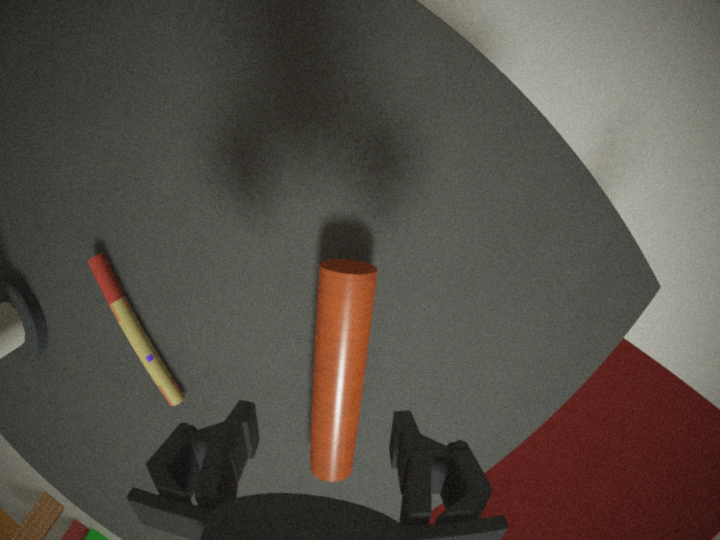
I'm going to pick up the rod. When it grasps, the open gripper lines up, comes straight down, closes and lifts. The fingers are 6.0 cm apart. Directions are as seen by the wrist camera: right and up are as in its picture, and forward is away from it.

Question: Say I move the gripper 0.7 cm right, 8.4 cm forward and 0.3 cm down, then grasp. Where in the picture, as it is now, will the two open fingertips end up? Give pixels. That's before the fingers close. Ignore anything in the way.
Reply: (302, 374) and (390, 378)

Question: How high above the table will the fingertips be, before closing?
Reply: 2.8 cm

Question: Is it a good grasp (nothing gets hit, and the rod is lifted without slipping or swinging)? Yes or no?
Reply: No

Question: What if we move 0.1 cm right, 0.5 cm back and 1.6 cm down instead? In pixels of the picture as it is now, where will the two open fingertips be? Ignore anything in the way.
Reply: (260, 456) and (393, 464)

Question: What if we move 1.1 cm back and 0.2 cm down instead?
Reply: (251, 435) and (393, 444)

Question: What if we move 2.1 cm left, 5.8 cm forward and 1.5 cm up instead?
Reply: (250, 357) and (348, 364)

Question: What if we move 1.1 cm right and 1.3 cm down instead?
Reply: (282, 447) and (413, 453)

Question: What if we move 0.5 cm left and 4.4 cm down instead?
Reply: (257, 496) and (377, 505)

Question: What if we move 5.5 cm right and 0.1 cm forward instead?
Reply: (380, 424) and (505, 419)

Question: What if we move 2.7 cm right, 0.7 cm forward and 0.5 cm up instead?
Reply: (318, 408) and (448, 410)

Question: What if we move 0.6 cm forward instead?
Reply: (261, 415) and (390, 423)
